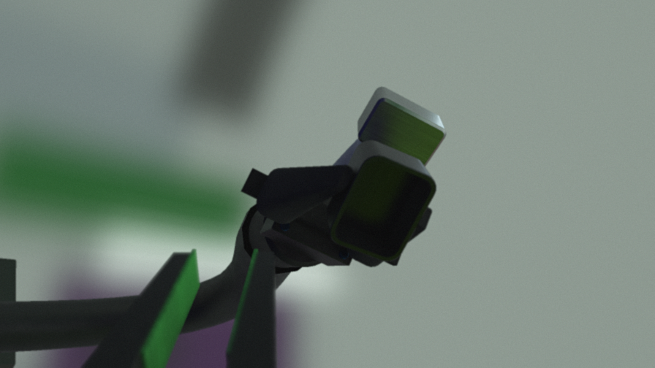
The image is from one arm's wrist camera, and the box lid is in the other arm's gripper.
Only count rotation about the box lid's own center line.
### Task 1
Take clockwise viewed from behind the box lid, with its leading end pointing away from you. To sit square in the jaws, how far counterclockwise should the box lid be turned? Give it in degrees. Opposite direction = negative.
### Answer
5
